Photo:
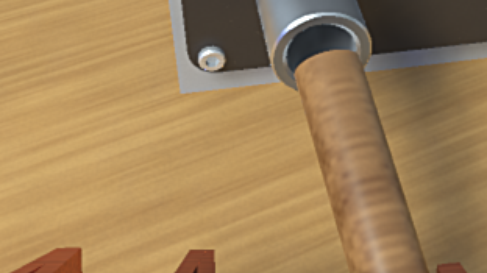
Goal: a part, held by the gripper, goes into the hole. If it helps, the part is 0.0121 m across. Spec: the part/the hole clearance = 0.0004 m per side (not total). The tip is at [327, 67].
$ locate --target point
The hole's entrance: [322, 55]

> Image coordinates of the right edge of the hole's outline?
[356, 45]
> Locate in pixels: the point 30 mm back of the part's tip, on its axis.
[375, 226]
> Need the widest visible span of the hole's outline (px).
72 px
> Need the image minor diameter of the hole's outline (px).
54 px
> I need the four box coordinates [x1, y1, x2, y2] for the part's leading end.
[294, 49, 360, 84]
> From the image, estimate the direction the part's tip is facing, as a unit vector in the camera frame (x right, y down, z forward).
[-0.26, -0.87, 0.42]
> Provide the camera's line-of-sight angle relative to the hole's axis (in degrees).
40.4 degrees
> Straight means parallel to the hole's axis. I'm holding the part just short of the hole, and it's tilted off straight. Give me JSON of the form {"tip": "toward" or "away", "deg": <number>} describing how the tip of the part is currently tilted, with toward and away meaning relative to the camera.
{"tip": "toward", "deg": 22.3}
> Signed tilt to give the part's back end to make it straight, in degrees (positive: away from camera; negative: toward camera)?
-22.3°
